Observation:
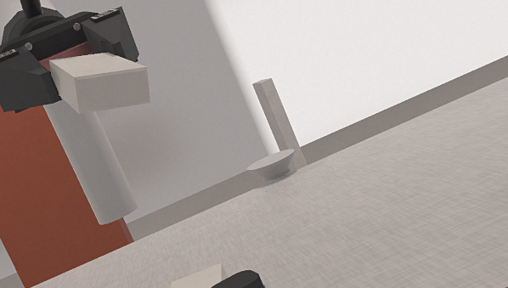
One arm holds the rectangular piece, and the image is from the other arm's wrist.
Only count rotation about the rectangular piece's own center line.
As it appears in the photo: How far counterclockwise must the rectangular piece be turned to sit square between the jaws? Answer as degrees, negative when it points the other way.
15
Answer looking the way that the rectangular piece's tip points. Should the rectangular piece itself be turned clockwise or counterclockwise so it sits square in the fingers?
Clockwise
